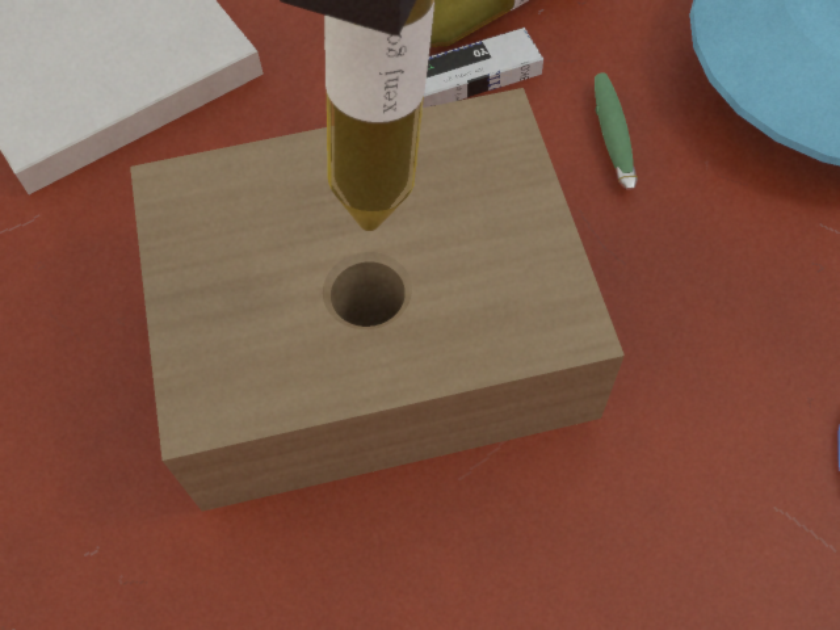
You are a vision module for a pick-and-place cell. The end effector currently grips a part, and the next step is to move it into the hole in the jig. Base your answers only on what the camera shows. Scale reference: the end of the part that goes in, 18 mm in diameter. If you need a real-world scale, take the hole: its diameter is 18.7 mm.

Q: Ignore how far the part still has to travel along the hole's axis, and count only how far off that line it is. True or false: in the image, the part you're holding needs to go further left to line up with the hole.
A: True

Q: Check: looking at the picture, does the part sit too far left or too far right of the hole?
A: Too far right

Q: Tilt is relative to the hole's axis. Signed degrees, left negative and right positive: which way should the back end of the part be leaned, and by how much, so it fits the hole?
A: -6°

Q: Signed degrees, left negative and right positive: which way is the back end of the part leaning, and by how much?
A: +6°
